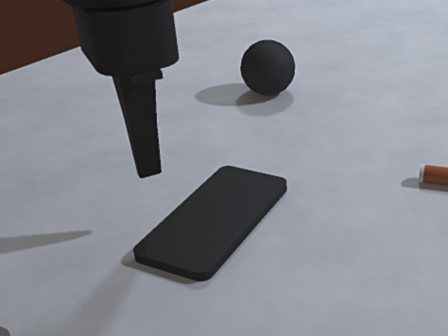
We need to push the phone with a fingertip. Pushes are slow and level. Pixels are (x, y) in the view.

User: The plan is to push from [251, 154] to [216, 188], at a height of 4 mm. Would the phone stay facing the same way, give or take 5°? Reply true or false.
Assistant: false
